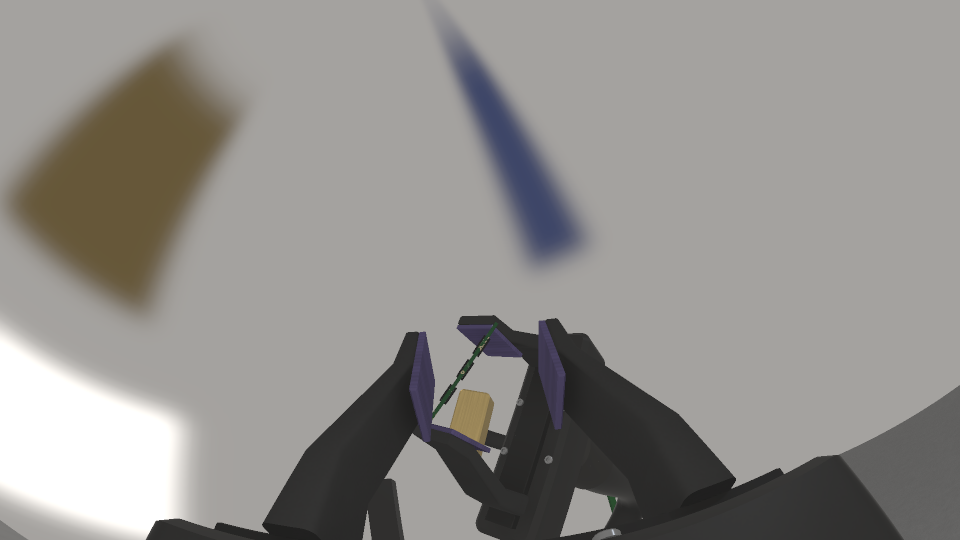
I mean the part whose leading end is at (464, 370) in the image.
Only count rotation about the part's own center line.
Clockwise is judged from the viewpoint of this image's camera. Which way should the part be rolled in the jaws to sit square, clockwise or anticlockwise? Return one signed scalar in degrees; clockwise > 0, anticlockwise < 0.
-13
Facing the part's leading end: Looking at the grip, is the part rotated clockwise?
yes
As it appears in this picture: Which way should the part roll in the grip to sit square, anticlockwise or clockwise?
anticlockwise
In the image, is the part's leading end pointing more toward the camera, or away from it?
toward
